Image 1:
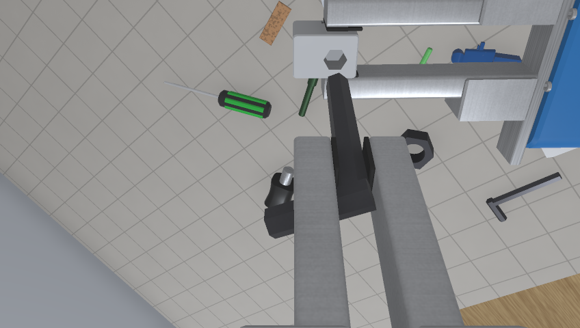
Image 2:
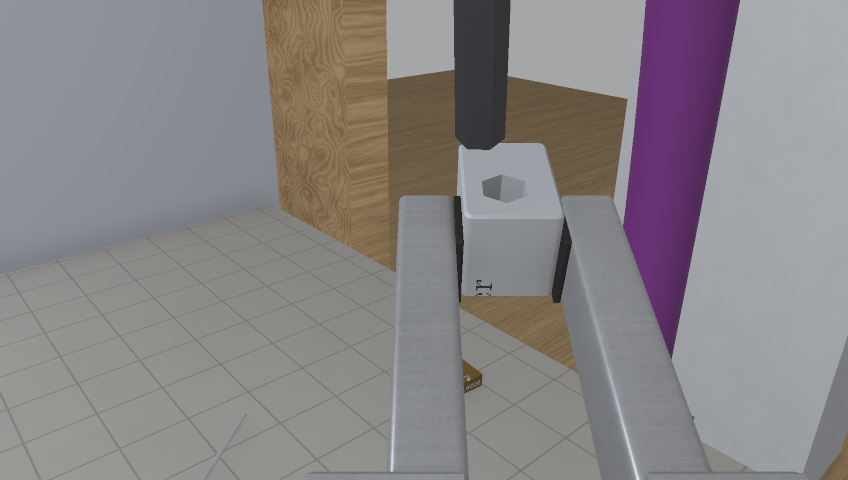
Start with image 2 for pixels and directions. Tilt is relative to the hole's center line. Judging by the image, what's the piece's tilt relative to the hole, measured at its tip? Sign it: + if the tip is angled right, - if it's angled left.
2°
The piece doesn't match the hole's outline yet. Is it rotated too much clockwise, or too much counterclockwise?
It's rotated too much counterclockwise.
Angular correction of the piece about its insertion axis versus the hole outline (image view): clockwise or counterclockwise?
clockwise
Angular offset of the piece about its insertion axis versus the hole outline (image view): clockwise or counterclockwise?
counterclockwise
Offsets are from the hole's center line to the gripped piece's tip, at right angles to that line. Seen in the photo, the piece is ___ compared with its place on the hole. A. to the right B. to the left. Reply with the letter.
B
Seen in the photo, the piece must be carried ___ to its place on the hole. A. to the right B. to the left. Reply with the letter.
A
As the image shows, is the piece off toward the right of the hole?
No
